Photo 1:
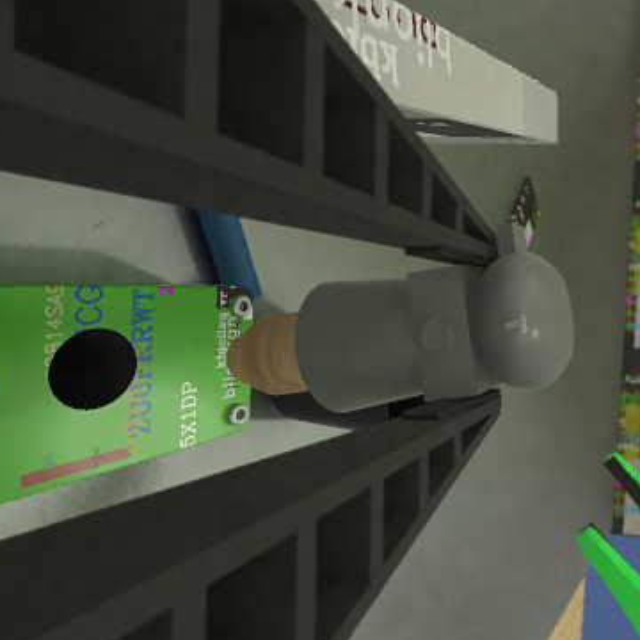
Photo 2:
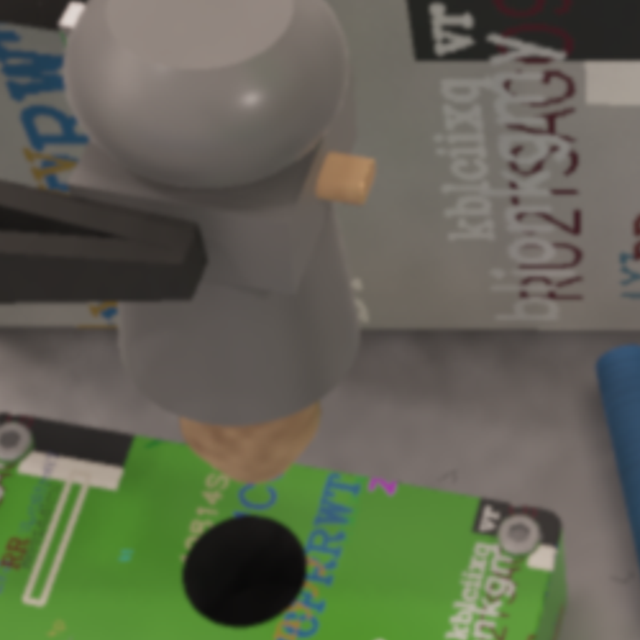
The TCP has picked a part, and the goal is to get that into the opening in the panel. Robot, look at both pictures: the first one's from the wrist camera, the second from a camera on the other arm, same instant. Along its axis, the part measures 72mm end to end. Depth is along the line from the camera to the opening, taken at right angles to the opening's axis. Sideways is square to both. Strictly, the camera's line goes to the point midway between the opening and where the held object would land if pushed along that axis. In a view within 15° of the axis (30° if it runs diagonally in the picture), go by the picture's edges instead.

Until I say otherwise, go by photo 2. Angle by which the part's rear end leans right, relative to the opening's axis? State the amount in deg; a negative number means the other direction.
7
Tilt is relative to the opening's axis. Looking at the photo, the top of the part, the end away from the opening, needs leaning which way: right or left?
left
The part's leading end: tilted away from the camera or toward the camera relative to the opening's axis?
toward
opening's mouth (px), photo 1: (95, 368)
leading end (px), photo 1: (245, 359)
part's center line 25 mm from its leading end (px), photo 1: (352, 344)
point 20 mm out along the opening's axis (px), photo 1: (177, 374)
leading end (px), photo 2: (255, 452)
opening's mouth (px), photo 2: (244, 570)
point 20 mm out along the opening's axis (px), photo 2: (219, 504)
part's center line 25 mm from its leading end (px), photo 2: (238, 319)
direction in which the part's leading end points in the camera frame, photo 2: [-0.05, 0.61, 0.79]
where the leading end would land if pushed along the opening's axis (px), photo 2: (290, 558)
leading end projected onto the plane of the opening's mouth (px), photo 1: (123, 351)
